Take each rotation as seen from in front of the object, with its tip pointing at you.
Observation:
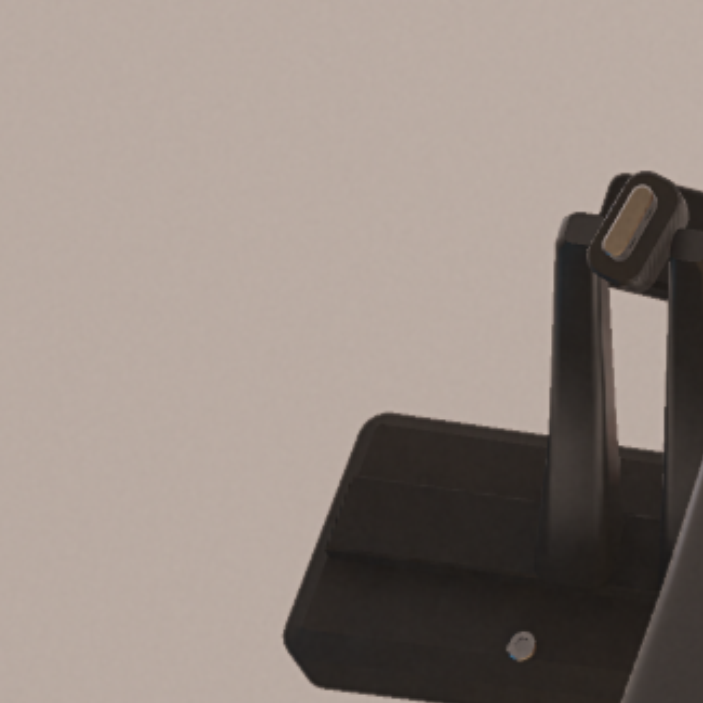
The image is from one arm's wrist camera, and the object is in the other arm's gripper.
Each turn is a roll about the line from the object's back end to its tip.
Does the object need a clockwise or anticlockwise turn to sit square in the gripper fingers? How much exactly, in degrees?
anticlockwise, 18°
